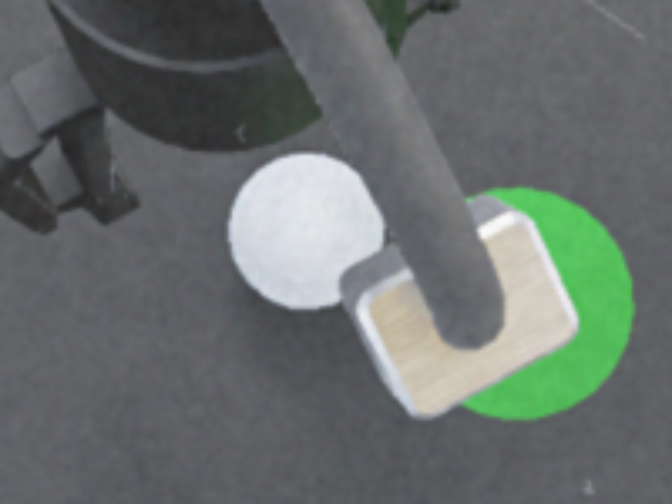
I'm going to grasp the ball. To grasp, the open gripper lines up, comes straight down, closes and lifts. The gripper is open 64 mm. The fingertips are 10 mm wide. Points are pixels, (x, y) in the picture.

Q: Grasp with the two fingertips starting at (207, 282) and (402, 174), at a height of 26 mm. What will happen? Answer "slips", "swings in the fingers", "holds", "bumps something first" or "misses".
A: holds
